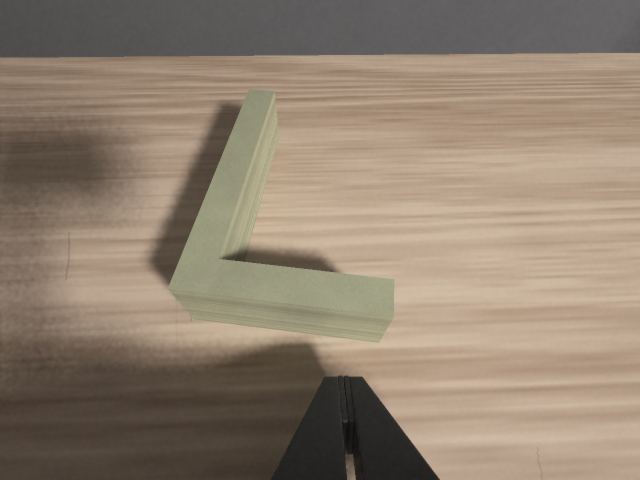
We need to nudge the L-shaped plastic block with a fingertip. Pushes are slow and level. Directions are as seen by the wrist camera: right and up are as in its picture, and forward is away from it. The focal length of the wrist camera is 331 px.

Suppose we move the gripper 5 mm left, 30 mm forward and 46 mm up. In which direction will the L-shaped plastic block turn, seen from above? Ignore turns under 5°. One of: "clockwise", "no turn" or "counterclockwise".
counterclockwise
